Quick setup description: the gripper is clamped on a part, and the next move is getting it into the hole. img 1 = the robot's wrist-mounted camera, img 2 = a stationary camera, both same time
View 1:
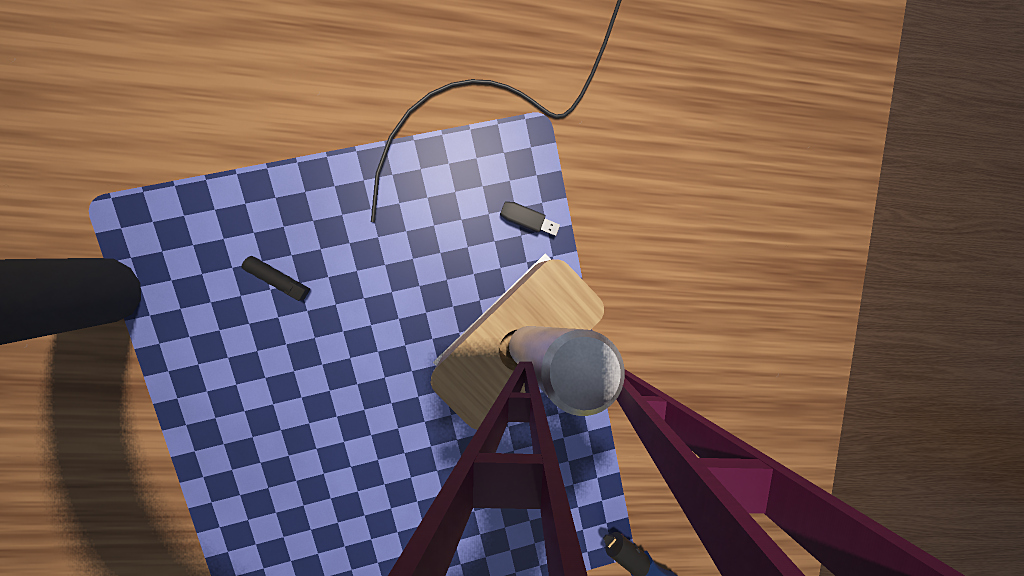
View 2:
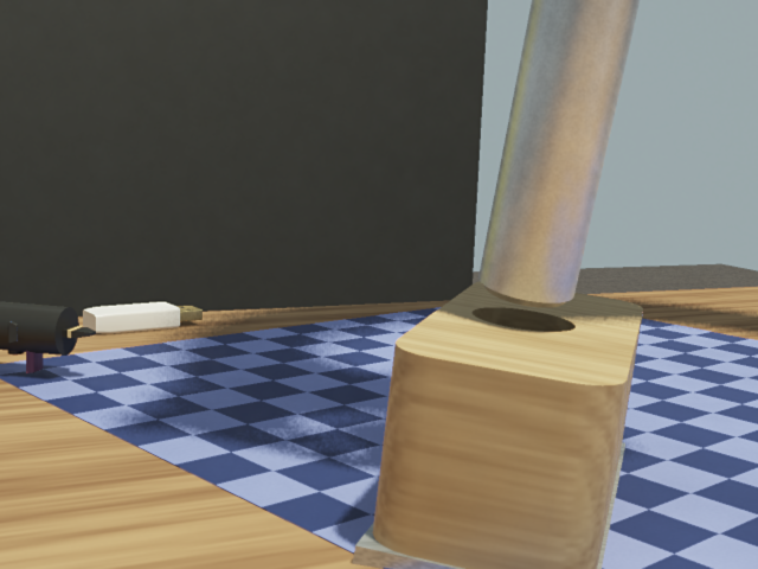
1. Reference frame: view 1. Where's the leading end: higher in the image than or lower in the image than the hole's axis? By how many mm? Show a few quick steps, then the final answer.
Leading end at (528, 346), hole at (520, 350)
Gap along the axis ≈ 7.5 mm
Pushed straight in, it lands at (527, 343)
Its miss has a component of 6.8 px up in the image
Scale that way ≈ 1.64 px/mm
Offset = 6.8 / 1.64 = 4.1 mm
Answer: 4.1 mm higher
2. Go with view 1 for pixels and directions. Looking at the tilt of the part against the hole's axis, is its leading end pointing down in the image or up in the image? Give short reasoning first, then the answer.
Leading end at (528, 346)
50 mm back along its center line: (544, 353)
If it were straight, that would be at (540, 369)
The difference has a component of 15.4 px up in the image
At about 2.22 px/mm, that's 15.4 / 2.22 = 6.9 mm
Its back end leans asin(6.9 / 50) = 8° that way, so its leading end points down in the image
Answer: down
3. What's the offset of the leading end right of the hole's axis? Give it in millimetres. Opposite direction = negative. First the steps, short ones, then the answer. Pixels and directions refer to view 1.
Leading end at (528, 346), hole at (520, 350)
Gap along the axis ≈ 7.5 mm
Pushed straight in, it lands at (527, 343)
Its miss has a component of 6.9 px right
Scale that way ≈ 1.64 px/mm
Offset = 6.9 / 1.64 = 4.2 mm
Answer: +4.2
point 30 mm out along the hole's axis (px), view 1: (525, 363)
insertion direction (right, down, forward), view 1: [-0.04, -0.04, 1.00]
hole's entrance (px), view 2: (523, 319)
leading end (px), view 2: (524, 293)
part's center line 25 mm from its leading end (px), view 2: (544, 195)
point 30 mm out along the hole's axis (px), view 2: (540, 201)
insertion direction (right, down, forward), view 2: [-0.11, 0.98, 0.17]
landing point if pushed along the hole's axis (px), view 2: (520, 323)
